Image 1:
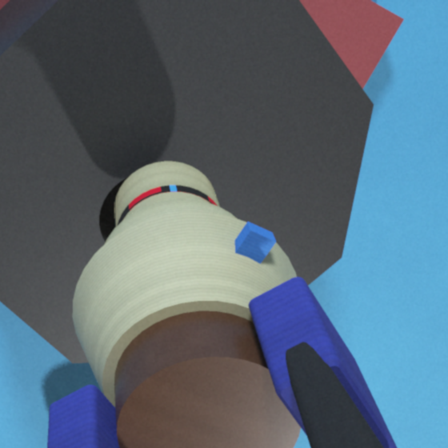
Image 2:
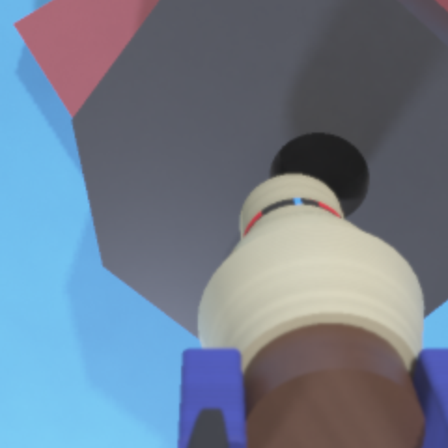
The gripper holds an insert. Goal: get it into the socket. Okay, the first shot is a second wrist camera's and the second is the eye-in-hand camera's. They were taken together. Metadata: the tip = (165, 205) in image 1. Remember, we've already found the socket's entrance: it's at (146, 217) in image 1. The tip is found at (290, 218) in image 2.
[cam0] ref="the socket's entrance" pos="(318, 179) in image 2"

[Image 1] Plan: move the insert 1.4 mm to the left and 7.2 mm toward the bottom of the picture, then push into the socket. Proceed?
No. Swing the insert's rear end 9° to the right and 6° toward the top of the picture, pivoting on its tip. Then make that move, and push it straight in.
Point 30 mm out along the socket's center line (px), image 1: (181, 275)
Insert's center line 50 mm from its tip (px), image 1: (193, 350)
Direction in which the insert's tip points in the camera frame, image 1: [-0.01, -0.49, 0.87]
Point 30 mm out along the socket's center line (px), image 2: (308, 243)
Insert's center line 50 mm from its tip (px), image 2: (318, 362)
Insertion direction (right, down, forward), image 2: [0.18, -0.48, 0.86]
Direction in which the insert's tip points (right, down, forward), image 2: [-0.01, -0.49, 0.87]
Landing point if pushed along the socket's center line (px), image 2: (294, 197)
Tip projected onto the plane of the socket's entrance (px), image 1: (153, 188)
